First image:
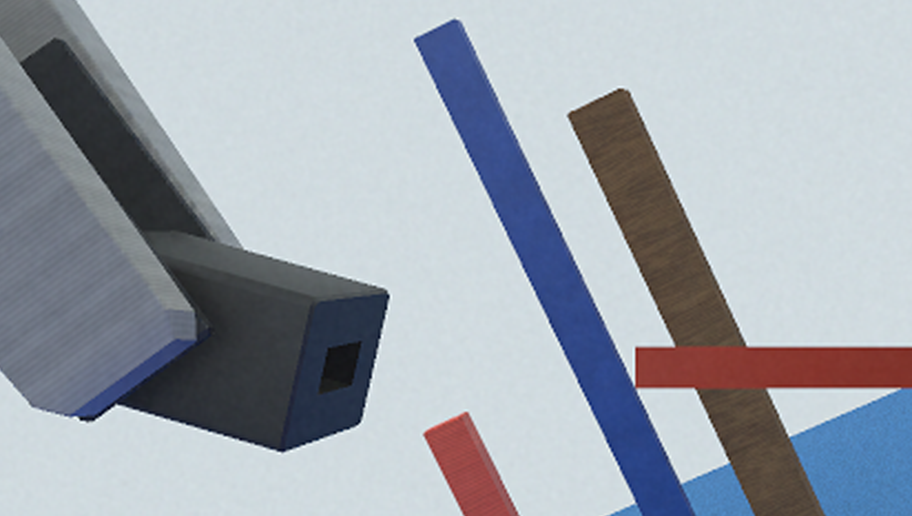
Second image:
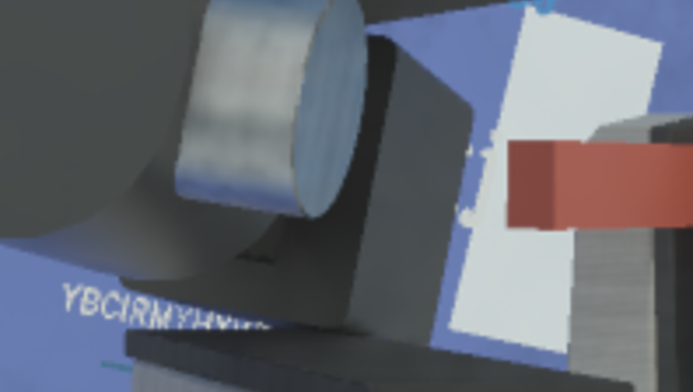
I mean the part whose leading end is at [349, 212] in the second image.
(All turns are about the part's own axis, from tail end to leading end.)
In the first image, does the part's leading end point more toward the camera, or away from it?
toward

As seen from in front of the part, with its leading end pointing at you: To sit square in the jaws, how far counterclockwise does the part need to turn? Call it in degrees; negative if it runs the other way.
-8
